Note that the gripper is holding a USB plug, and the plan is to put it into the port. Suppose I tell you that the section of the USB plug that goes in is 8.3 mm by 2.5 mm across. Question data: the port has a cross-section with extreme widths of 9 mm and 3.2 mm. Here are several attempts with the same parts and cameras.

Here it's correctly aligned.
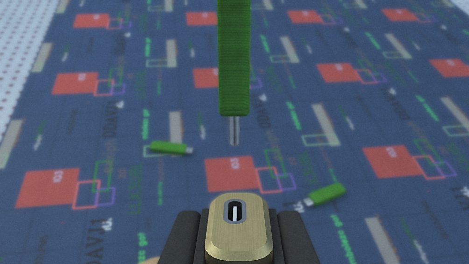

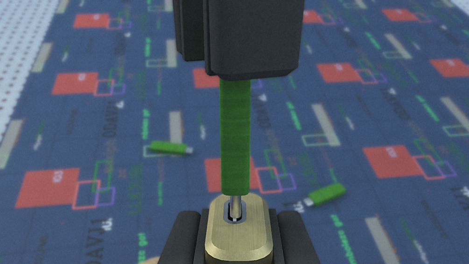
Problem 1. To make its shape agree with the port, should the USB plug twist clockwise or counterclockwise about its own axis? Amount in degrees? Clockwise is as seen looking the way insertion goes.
0°
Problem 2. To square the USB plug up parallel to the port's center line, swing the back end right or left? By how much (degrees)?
0°
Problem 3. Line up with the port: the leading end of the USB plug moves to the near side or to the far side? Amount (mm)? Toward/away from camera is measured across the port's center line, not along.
0 mm

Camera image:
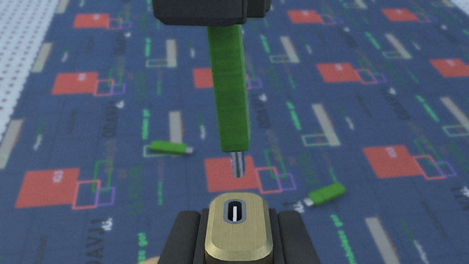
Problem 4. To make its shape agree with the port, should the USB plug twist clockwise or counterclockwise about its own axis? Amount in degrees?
Counterclockwise, 3°
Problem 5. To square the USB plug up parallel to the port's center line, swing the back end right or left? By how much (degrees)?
Right, 5°
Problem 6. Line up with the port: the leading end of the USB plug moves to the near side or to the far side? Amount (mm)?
Near side, 2 mm

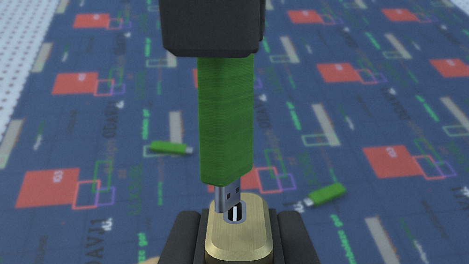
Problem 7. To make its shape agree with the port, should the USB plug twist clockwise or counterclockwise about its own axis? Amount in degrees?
Counterclockwise, 30°
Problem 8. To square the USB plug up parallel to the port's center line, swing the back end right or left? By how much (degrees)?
0°
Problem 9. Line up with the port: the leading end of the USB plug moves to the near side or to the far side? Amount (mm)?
Far side, 6 mm

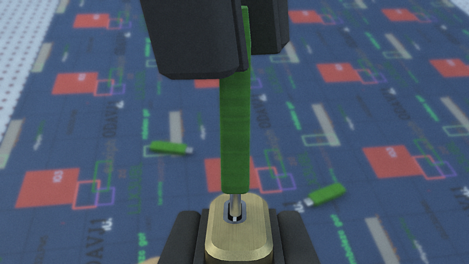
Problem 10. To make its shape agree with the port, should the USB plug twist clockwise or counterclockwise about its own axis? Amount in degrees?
0°
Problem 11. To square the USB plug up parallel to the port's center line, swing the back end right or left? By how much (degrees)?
0°
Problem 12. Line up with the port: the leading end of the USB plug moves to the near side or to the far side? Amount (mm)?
0 mm

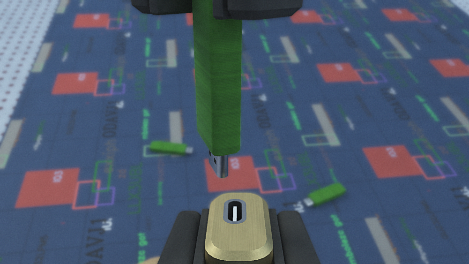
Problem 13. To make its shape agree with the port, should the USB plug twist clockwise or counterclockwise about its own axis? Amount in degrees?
Clockwise, 21°
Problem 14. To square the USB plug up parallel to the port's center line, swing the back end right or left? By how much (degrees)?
0°
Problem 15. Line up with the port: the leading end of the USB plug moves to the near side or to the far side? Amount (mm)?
0 mm

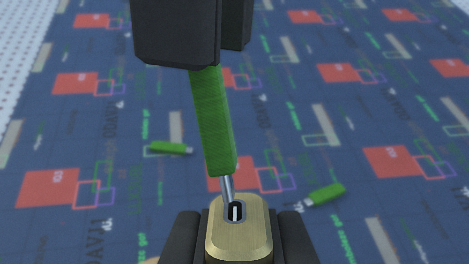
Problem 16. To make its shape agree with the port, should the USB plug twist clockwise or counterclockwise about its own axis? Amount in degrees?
Counterclockwise, 2°
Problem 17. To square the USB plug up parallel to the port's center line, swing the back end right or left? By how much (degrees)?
Right, 10°
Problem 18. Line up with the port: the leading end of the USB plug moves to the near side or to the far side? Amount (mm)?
Near side, 2 mm

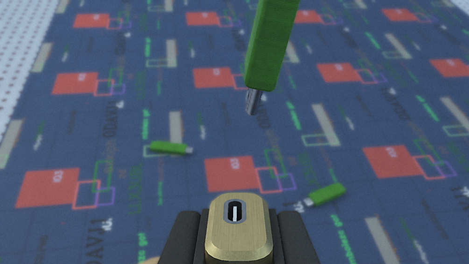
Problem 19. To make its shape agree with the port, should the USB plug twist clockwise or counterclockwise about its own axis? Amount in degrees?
0°
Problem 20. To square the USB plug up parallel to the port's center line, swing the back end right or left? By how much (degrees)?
Left, 12°
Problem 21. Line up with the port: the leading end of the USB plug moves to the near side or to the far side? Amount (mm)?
Near side, 1 mm
